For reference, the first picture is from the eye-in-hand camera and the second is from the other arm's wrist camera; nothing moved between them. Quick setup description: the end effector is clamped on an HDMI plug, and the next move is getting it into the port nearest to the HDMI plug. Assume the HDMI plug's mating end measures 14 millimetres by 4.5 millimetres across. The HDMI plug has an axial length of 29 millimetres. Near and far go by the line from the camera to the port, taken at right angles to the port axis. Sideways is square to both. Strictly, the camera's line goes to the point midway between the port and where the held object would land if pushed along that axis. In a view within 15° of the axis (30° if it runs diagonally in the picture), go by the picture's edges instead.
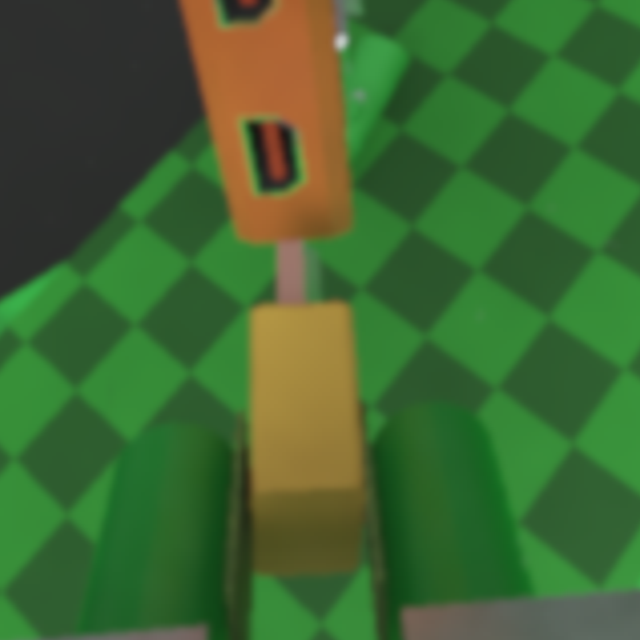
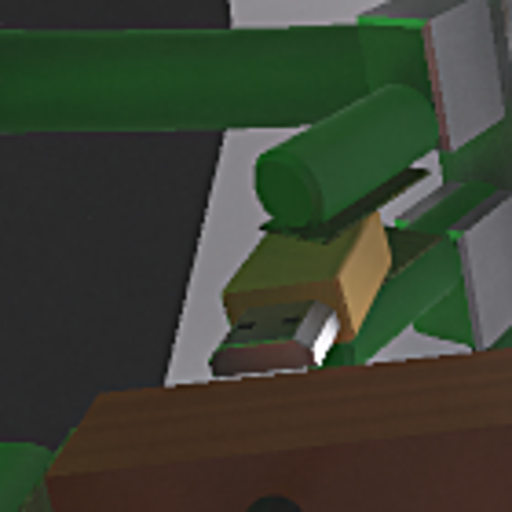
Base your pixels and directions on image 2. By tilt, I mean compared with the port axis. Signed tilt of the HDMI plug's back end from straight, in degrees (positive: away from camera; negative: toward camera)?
-5°
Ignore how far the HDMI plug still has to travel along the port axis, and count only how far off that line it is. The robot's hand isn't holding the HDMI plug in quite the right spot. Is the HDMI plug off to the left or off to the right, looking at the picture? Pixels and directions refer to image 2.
It's off to the left.
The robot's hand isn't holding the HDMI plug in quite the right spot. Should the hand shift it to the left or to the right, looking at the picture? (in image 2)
It should shift it to the right.
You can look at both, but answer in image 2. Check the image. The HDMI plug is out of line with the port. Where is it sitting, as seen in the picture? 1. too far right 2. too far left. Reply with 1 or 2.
2
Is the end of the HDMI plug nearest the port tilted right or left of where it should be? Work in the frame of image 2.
left
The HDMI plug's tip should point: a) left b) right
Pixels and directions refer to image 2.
b
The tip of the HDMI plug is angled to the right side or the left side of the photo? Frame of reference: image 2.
It is angled to the left side.
